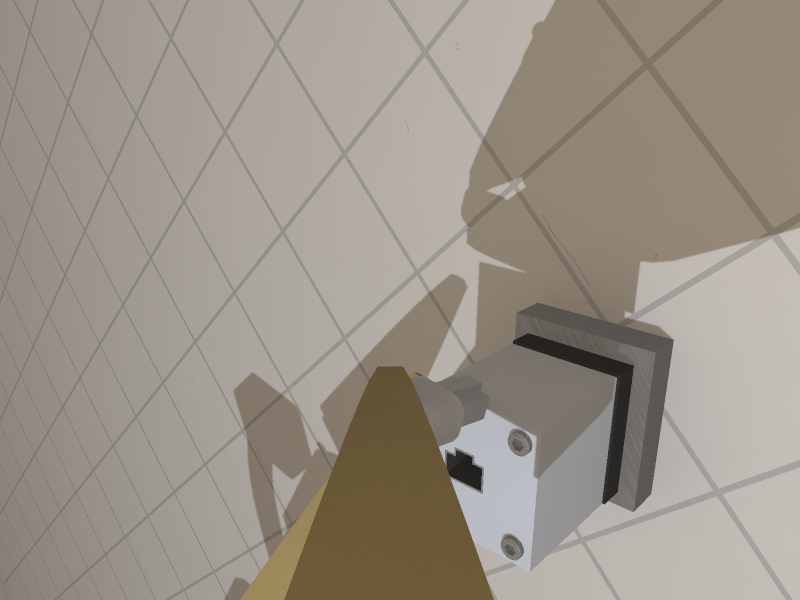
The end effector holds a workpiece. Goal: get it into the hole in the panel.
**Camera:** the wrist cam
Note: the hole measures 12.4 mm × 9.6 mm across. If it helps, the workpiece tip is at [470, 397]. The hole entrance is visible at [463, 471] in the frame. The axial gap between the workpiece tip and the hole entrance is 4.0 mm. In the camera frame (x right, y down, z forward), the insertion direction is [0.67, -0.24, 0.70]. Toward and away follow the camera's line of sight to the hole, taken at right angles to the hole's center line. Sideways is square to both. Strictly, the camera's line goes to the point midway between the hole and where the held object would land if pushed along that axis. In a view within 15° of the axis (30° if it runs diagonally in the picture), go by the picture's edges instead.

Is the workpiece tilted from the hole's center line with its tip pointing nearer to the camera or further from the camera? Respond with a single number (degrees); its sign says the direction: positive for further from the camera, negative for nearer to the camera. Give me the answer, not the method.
7
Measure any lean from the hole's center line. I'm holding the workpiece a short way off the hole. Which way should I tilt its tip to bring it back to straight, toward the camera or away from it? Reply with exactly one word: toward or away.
toward
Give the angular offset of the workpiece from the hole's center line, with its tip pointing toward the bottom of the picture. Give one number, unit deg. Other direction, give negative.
7
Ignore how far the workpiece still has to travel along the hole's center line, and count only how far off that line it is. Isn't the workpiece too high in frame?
Yes
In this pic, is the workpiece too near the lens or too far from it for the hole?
Too near
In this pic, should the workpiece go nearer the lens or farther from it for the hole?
Farther
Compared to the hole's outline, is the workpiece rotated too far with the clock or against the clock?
with
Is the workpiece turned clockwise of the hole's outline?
Yes.
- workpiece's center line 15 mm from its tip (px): [434, 408]
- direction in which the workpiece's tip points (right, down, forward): [0.66, -0.07, 0.75]
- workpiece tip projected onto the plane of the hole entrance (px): [479, 392]
